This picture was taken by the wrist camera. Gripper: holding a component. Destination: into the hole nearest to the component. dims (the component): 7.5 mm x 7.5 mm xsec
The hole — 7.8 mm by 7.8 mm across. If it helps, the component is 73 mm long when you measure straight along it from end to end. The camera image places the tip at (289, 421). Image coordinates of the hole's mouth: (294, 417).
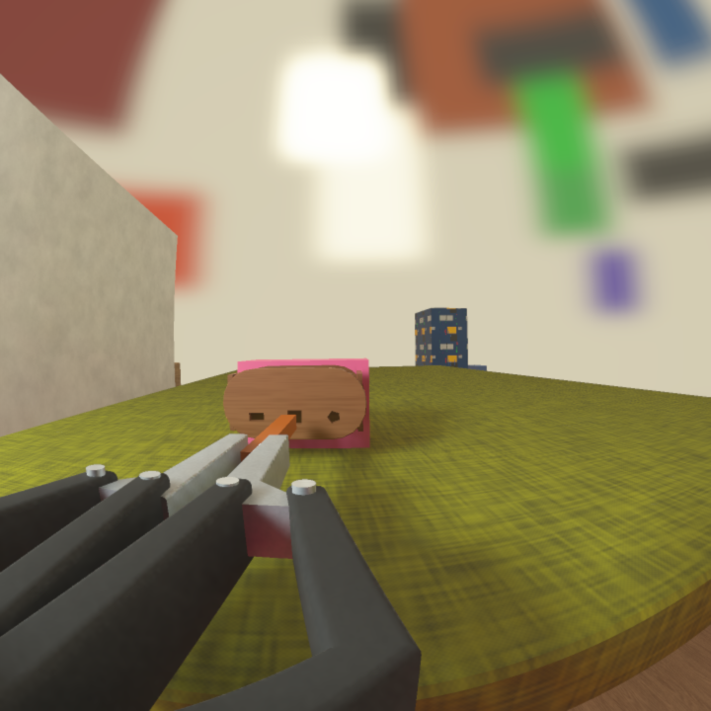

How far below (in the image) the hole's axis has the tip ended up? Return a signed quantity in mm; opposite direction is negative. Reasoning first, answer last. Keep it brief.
Tip at (289, 421), hole at (294, 417)
Gap along the axis ≈ 14.3 mm
Pushed straight in, it lands at (293, 416)
Its miss has a component of 0.3 px toward the top of the picture
Scale that way ≈ 1.8 px/mm
Offset = 0.3 / 1.8 = 0.2 mm
Answer: -0.2
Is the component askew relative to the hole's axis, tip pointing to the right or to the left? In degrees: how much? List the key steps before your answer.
Tip at (289, 421)
30 mm back along its center line: (277, 434)
If it were straight, that would be at (277, 434)
The difference has a component of 0.0 px to the left
At about 2.26 px/mm, that's 0.0 / 2.26 = 0.0 mm
Its tail end leans asin(0.0 / 30) = 0° that way
Answer: 0 degrees
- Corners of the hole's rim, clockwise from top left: (287, 410), (301, 410), (301, 424), (287, 424)
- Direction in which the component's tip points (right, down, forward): [0.00, -0.02, 1.00]
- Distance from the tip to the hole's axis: 0.7 mm
